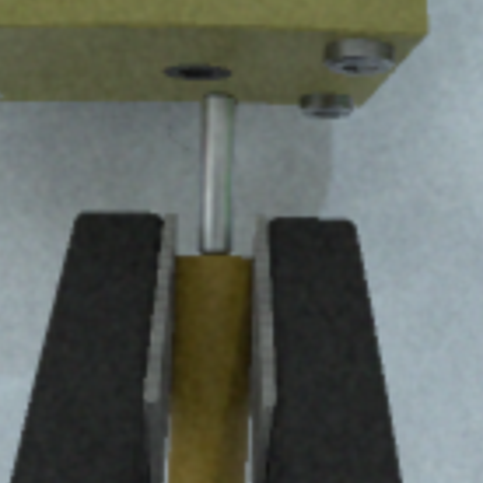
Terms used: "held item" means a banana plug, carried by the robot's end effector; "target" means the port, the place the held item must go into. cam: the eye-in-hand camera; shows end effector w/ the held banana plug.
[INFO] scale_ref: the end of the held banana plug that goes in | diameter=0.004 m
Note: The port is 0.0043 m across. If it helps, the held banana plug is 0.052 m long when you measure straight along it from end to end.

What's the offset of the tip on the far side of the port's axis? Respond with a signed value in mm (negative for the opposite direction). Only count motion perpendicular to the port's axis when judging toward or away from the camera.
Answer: 1.7
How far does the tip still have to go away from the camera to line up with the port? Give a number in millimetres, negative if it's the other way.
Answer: -1.7
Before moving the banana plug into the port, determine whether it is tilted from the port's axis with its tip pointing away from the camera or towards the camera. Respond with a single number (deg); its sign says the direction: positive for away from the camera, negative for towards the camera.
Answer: 0
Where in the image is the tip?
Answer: [219, 94]
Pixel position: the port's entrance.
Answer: [197, 72]
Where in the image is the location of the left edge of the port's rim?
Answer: [178, 72]
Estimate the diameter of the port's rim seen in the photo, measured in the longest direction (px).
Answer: 39
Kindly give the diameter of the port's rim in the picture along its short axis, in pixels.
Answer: 8
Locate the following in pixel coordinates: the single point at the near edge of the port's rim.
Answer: [197, 68]
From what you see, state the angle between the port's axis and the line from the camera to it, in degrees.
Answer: 77
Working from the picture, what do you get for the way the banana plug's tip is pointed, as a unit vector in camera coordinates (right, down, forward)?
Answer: [0.03, -1.00, -0.03]
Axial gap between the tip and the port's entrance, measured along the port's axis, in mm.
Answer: 2.1 mm
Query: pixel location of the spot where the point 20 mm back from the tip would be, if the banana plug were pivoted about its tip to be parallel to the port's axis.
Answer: [215, 274]
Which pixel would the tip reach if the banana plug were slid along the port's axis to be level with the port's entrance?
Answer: [219, 76]
